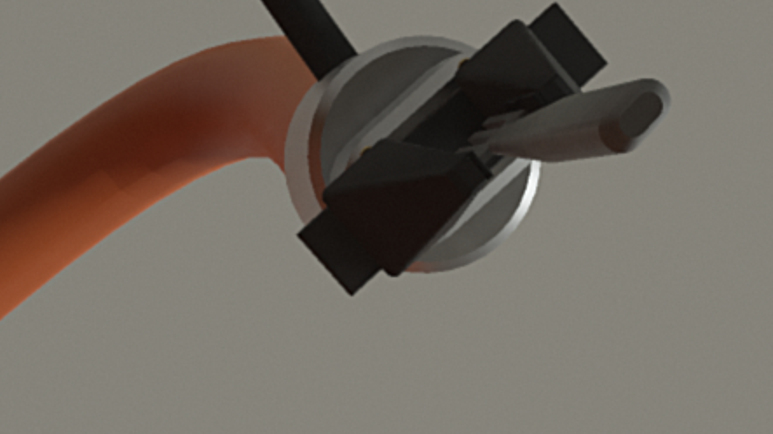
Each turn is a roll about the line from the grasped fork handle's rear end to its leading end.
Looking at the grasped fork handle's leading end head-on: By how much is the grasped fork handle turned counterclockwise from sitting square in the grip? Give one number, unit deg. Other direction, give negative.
4
